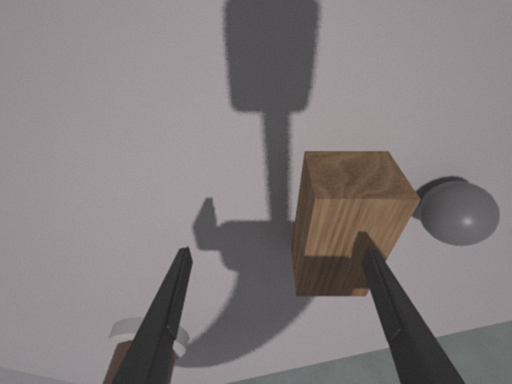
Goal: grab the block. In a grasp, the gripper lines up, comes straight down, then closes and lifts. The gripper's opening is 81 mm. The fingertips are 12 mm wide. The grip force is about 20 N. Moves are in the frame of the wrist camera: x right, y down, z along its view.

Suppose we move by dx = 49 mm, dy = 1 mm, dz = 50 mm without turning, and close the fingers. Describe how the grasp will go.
It's held firmly, and lifts cleanly.

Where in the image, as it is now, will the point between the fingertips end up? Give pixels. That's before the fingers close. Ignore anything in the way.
[346, 238]

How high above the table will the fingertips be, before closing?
16 mm

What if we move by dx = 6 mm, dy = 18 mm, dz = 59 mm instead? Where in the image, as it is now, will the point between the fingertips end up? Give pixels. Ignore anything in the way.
[279, 260]

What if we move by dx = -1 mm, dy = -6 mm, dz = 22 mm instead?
[272, 234]

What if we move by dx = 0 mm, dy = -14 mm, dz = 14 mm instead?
[275, 221]

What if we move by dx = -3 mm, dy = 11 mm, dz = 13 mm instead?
[269, 269]
